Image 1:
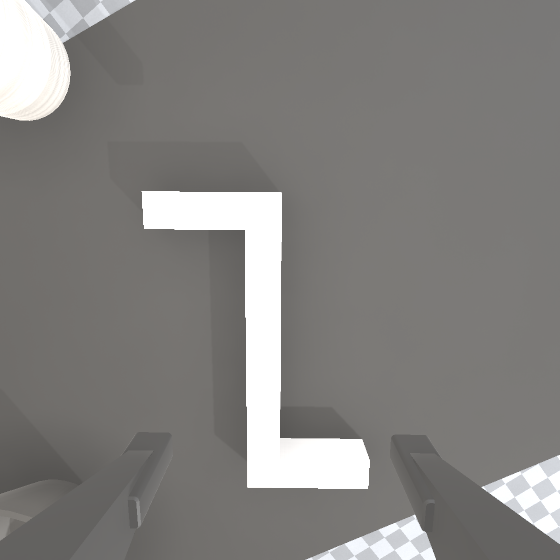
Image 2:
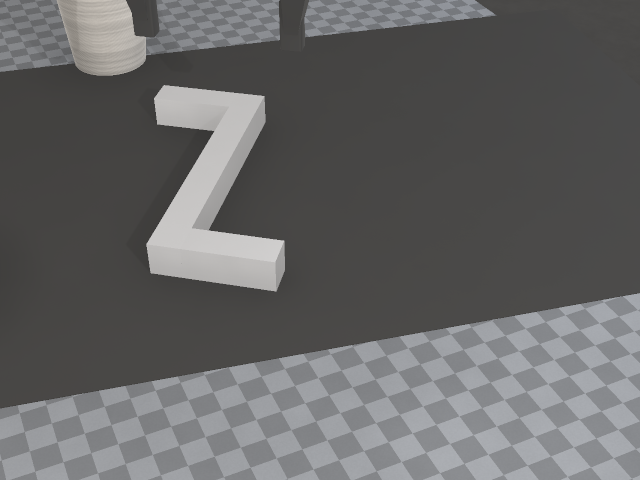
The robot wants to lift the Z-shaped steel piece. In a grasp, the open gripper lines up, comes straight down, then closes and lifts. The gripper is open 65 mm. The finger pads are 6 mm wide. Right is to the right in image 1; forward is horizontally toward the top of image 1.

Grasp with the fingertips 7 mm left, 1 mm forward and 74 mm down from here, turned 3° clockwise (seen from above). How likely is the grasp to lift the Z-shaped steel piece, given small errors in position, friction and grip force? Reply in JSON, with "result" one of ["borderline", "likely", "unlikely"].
{"result": "borderline"}
